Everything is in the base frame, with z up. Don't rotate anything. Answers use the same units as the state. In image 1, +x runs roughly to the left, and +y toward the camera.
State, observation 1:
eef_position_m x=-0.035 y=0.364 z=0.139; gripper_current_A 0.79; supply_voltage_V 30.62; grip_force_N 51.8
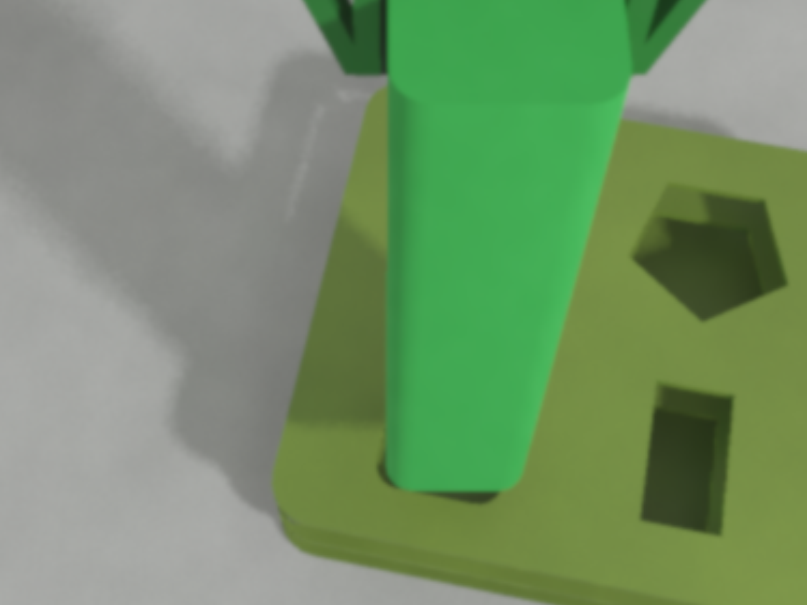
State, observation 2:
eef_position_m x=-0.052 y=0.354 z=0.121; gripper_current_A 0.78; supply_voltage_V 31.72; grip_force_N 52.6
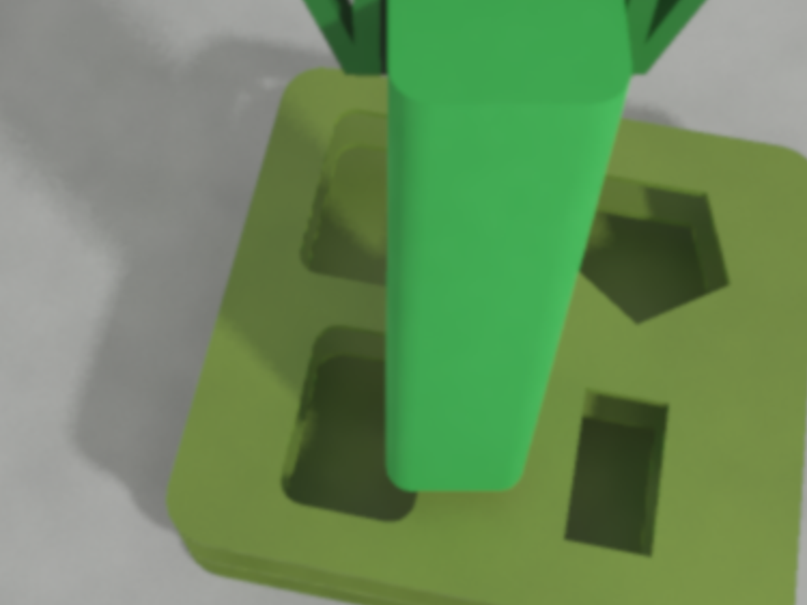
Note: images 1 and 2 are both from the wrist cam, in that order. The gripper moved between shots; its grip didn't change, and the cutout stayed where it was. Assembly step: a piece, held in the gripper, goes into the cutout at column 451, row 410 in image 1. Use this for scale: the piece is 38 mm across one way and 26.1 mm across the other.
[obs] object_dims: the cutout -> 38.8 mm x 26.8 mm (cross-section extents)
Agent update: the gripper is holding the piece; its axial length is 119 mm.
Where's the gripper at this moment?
x=-0.052 y=0.354 z=0.121
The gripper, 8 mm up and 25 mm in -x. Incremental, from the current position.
x=-0.025 y=0.000 z=0.008
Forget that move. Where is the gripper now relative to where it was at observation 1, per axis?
x=-0.017 y=-0.010 z=-0.018
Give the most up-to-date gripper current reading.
0.78 A
